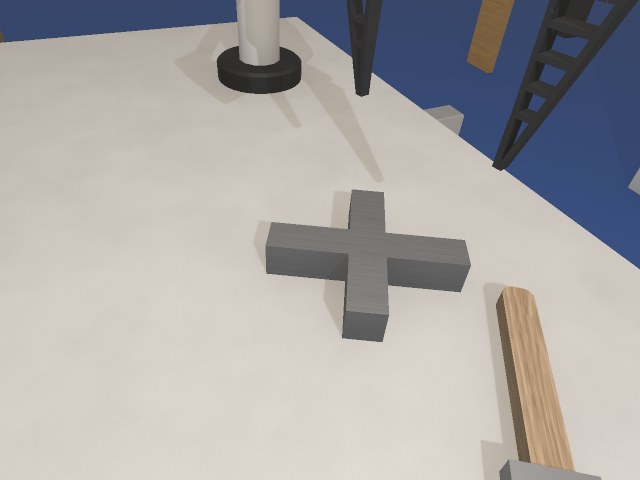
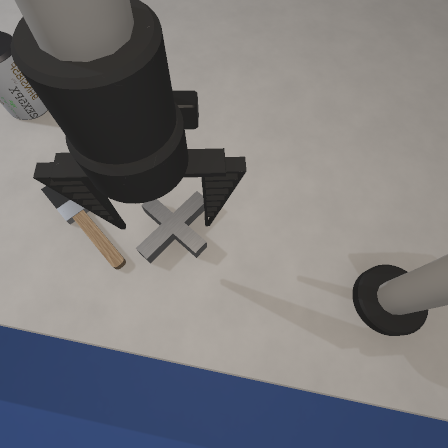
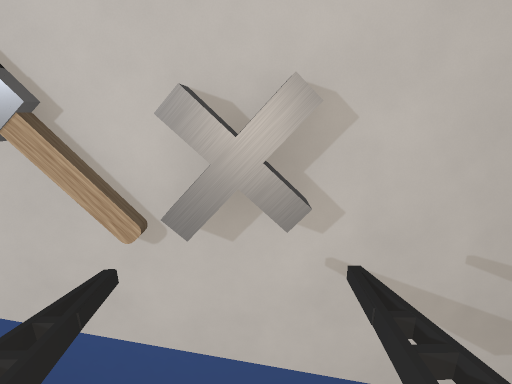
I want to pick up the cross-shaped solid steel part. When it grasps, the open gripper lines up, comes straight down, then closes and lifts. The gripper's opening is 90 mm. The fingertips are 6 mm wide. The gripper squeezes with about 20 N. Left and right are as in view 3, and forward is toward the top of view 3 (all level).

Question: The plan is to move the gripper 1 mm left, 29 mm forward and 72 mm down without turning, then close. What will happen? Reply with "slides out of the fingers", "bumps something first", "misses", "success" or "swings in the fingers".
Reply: success
